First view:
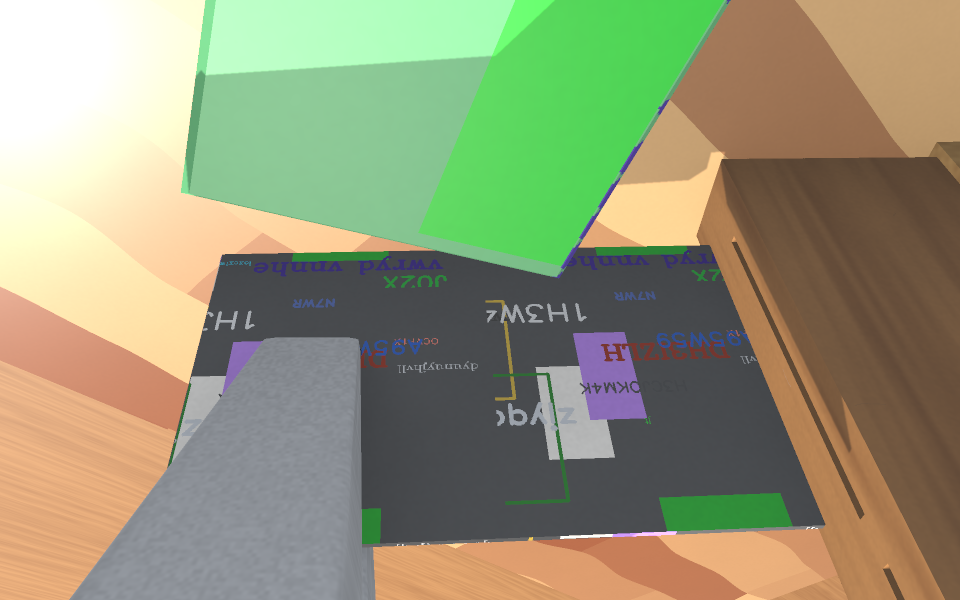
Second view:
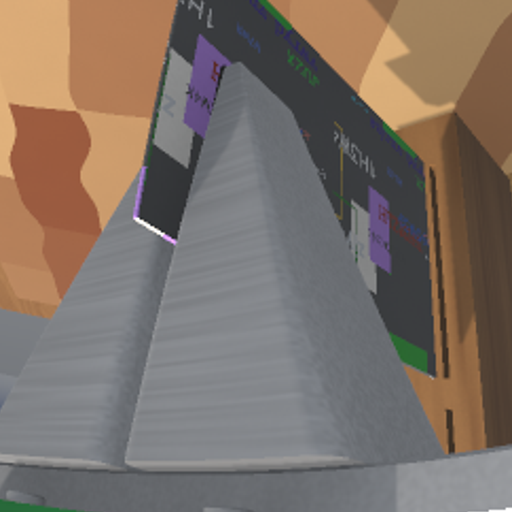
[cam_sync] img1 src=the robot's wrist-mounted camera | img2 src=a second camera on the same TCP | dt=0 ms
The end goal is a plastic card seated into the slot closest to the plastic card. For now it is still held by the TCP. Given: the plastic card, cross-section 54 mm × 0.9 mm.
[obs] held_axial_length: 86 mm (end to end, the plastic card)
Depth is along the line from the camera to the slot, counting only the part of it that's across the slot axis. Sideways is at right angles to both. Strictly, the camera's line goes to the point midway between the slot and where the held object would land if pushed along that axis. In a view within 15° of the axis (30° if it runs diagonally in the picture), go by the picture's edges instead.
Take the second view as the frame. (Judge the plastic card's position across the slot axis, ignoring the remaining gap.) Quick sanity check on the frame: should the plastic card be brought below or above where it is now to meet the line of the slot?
Above
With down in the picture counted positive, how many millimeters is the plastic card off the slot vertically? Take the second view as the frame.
1 mm
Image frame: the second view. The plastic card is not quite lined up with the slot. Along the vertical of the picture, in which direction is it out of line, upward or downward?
Downward
